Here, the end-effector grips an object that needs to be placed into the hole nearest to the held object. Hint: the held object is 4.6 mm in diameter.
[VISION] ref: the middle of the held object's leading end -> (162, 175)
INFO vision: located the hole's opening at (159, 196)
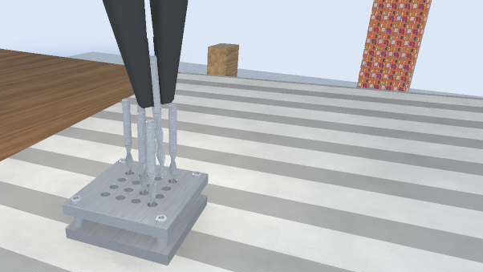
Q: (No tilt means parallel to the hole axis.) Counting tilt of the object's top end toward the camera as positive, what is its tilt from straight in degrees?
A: -3°
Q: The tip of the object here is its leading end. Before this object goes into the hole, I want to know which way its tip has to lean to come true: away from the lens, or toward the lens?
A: Away from the lens
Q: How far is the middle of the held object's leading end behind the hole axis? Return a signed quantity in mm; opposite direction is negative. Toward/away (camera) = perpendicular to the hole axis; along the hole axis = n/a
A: -1.1
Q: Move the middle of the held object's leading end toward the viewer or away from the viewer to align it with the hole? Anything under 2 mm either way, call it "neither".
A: neither
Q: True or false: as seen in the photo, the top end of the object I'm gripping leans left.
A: True
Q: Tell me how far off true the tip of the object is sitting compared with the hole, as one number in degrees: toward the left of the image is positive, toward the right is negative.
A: -4°
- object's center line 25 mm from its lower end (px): (158, 130)
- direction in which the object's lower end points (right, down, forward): [0.09, 0.92, 0.37]
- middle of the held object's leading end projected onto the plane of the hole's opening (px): (162, 196)
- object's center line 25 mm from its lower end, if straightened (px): (162, 130)
